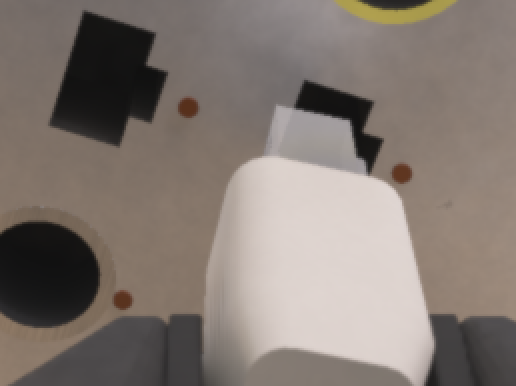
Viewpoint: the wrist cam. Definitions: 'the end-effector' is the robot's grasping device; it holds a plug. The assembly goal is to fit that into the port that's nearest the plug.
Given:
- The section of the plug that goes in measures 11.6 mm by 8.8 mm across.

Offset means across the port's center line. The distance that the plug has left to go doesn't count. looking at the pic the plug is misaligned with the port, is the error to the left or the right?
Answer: to the left

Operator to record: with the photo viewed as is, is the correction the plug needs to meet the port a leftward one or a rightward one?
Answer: Rightward

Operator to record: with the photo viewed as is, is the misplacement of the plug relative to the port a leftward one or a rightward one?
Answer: Leftward

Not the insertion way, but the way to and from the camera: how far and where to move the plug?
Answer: 2.4 mm farther from the camera

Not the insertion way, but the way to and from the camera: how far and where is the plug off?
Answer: 2.4 mm too close to the camera

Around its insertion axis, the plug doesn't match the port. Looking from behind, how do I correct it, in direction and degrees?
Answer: Clockwise by 5°

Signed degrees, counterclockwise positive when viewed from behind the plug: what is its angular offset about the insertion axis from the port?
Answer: +5
